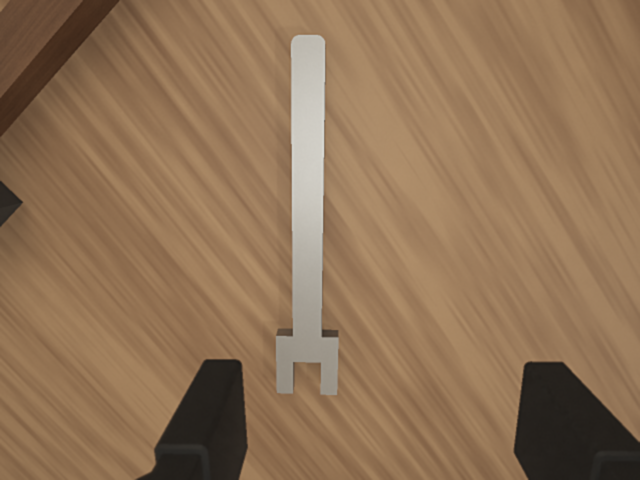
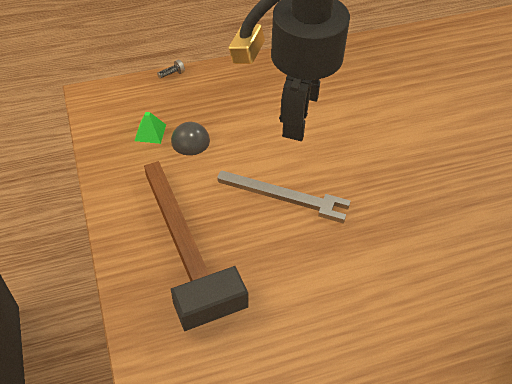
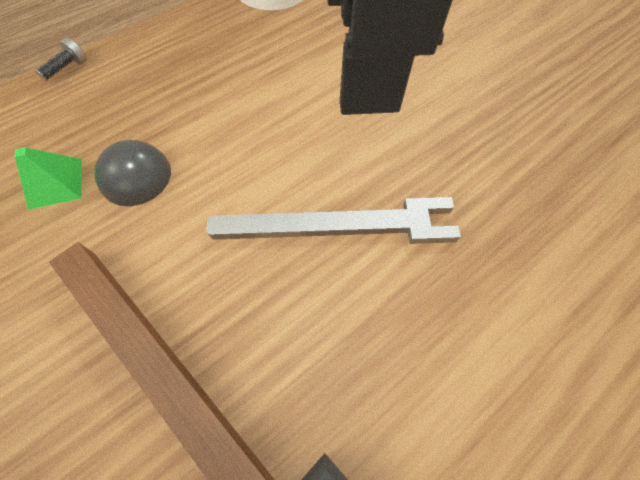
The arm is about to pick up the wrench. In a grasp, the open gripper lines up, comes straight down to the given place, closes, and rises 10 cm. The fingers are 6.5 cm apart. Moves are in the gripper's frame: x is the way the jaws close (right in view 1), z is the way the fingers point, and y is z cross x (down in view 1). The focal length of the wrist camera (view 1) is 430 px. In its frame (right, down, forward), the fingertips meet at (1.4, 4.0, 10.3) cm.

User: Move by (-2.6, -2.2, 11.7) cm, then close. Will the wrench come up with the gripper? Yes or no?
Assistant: No

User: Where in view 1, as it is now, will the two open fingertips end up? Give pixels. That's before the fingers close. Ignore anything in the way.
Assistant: (240, 217) and (371, 216)

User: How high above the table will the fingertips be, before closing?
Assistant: 1.9 cm
